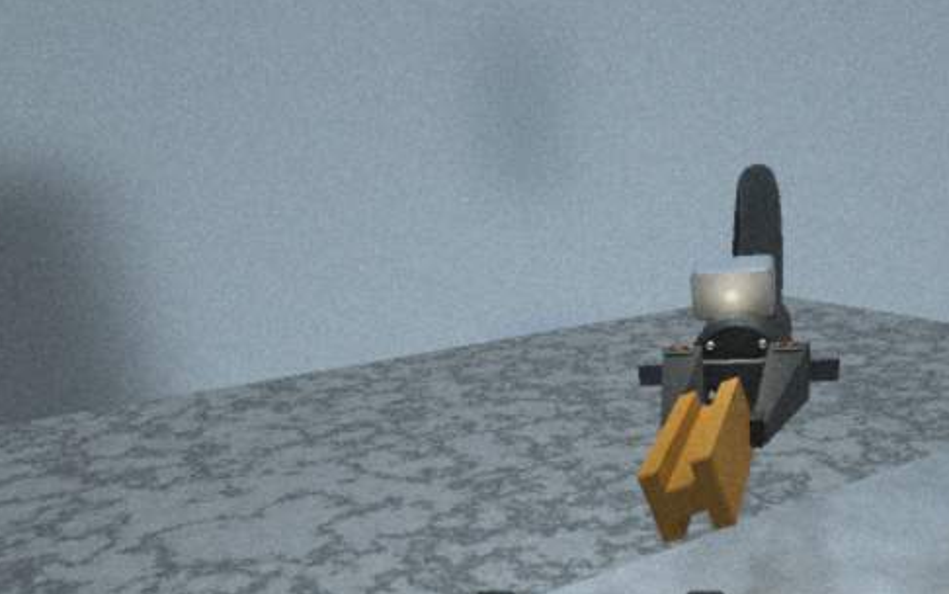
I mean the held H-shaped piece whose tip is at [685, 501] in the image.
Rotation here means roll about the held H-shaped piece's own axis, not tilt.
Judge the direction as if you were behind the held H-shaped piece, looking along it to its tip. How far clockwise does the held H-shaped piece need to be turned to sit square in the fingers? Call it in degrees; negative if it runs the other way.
-17

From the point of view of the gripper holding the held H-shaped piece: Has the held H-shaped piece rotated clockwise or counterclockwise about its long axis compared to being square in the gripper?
clockwise

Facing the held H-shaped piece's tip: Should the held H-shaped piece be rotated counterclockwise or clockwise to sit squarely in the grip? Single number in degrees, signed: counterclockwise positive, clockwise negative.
-17
